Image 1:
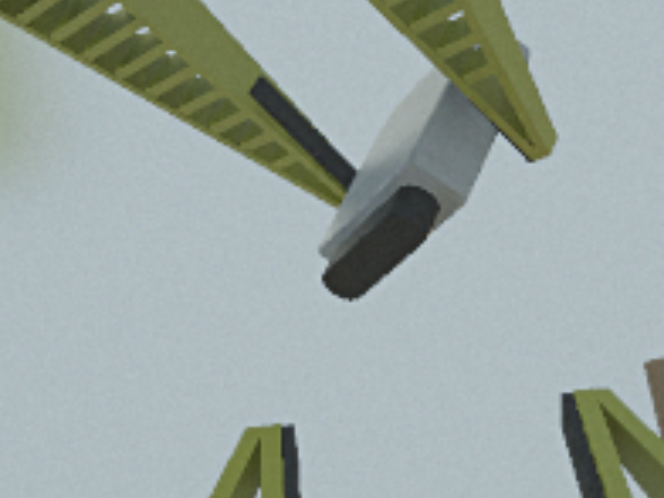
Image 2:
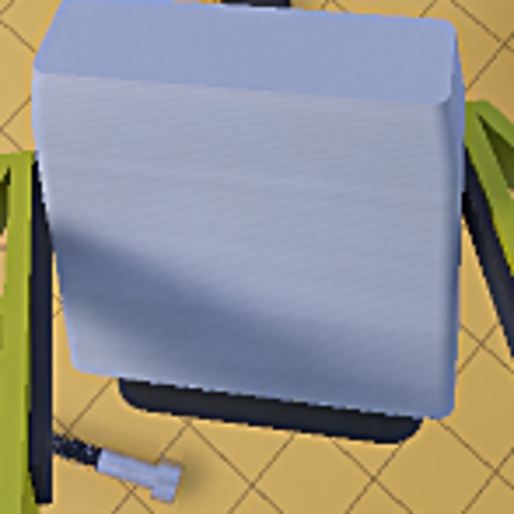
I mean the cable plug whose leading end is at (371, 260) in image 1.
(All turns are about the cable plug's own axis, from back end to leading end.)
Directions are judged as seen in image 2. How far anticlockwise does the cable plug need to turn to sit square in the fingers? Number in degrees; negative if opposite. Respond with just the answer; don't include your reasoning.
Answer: 17
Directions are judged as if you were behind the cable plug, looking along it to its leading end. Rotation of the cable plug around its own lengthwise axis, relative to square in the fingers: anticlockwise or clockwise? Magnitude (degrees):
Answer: 17° clockwise
